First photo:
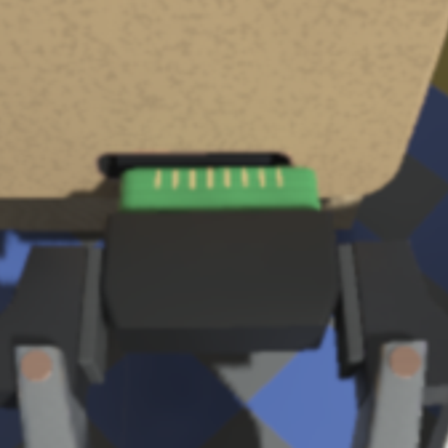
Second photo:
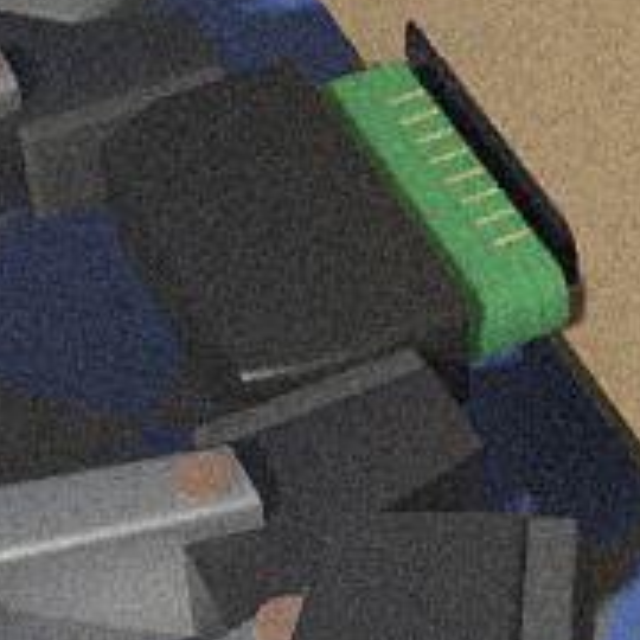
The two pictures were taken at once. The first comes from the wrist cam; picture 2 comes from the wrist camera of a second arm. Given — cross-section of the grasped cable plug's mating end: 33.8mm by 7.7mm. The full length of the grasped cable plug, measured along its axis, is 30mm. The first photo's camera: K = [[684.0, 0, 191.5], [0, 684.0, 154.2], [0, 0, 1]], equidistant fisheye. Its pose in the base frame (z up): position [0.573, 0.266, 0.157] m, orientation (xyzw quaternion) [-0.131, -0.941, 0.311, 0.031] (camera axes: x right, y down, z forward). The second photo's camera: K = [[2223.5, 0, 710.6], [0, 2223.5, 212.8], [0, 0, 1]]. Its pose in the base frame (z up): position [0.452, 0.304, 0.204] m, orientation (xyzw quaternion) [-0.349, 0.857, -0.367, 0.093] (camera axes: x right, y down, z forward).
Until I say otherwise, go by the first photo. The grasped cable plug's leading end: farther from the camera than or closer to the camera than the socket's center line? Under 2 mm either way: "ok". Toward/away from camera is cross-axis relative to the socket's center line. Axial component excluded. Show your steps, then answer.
The first photo: leading end at (218, 180), socket at (193, 165)
The second photo: leading end at (478, 188), socket at (487, 148)
Let g be the gap along the axis, d the offset away from the first photo's camera, and s the offset to the right in the first photo
s ≈ 4.4 mm
In the first photo it looks 2.4 mm out along the axis: 0.81 g + 0.58 d - 0.01 s = 2.4
In the second photo it looks 3.1 mm across the axis (down is positive): 0.66 d + 0.75 s = 3.1
Solving: g = 3.2 mm, d = -0.3 mm
=> ok

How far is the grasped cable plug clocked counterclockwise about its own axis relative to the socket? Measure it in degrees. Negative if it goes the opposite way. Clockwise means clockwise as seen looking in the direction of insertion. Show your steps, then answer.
Across its leading end, its midline runs from (121, 181) to (315, 178)
Matched to the socket, that would run from (121, 180) to (315, 179)
So it's rolled about 1° counterclockwise
=> 1

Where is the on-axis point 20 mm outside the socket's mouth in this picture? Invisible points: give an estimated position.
(192, 267)

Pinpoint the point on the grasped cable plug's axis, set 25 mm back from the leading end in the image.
(220, 313)

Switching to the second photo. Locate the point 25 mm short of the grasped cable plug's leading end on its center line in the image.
(222, 280)

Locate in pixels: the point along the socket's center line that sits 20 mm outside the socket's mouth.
(288, 217)

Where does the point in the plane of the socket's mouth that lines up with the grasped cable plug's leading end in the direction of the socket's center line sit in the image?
(509, 177)

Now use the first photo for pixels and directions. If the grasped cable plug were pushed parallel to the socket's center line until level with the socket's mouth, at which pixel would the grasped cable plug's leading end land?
(218, 165)

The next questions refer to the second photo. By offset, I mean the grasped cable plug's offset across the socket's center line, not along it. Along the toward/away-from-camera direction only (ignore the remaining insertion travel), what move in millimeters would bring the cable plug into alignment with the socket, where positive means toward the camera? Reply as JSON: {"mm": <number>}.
{"mm": -3.0}

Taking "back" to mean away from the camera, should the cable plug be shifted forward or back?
back
